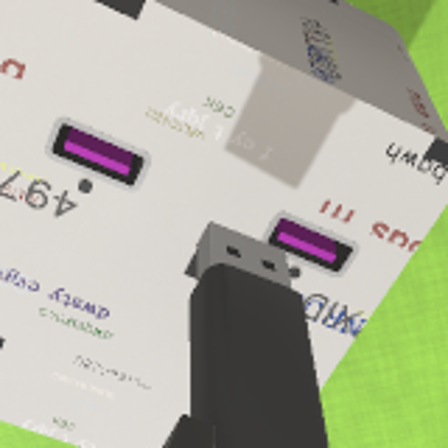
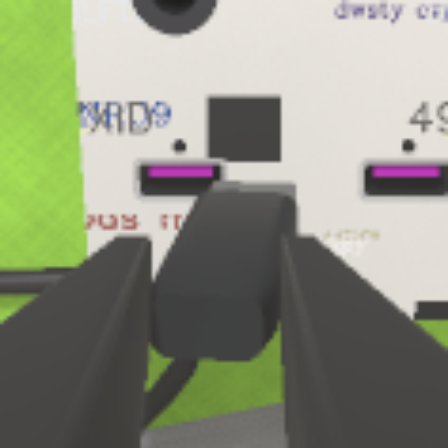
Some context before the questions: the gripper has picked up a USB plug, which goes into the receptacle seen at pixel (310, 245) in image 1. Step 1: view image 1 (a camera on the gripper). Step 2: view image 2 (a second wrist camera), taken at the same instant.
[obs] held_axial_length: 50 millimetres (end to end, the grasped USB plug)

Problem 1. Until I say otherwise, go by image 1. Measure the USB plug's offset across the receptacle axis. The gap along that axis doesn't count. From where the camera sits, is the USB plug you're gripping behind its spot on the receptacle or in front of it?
In front
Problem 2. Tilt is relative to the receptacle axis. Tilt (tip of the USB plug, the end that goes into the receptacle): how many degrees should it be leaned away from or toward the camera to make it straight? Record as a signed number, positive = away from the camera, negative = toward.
4°
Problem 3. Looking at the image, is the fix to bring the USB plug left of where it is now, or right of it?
The fix is to bring it right.
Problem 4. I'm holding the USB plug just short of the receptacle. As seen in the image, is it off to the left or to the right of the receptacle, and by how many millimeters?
To the left, 10.0 mm
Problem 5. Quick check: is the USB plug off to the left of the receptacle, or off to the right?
It's off to the left.
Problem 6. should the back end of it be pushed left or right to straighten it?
left
